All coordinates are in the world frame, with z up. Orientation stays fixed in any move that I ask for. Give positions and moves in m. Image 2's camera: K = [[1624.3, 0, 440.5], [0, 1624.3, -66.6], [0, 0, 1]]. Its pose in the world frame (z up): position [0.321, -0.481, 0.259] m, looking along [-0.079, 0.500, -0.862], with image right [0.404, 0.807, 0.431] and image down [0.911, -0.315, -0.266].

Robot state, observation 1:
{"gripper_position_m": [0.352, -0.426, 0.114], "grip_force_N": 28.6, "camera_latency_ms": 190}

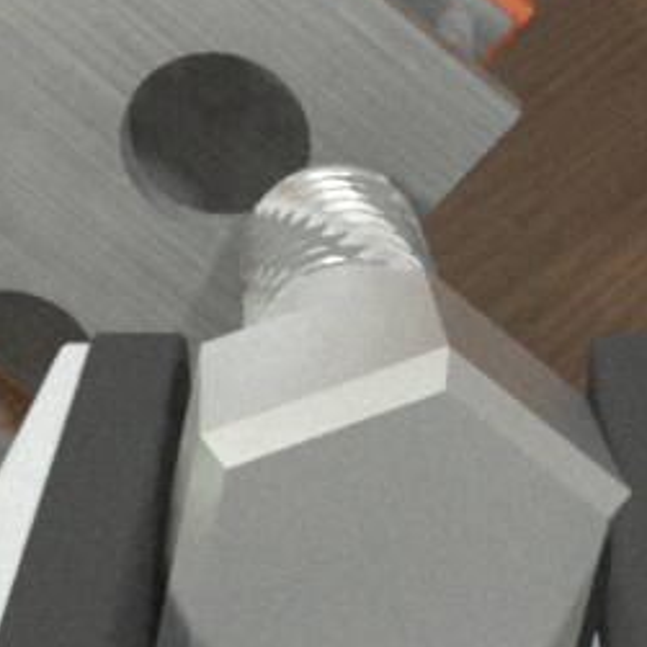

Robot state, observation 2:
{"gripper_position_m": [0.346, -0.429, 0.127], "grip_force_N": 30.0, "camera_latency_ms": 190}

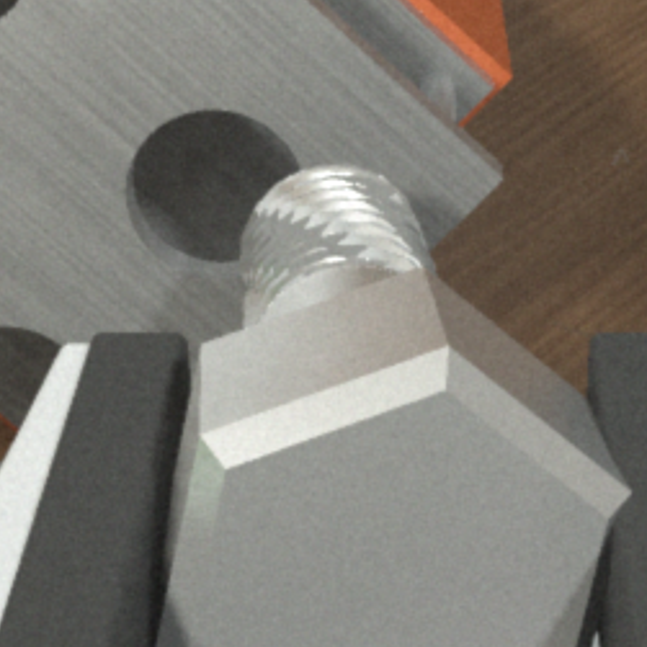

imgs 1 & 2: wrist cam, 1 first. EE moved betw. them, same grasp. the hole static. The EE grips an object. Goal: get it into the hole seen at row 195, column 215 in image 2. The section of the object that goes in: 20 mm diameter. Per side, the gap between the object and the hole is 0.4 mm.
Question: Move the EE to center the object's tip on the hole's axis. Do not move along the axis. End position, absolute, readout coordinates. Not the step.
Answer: [0.339, -0.440, 0.121]
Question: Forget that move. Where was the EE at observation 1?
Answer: [0.352, -0.426, 0.114]
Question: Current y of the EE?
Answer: -0.429
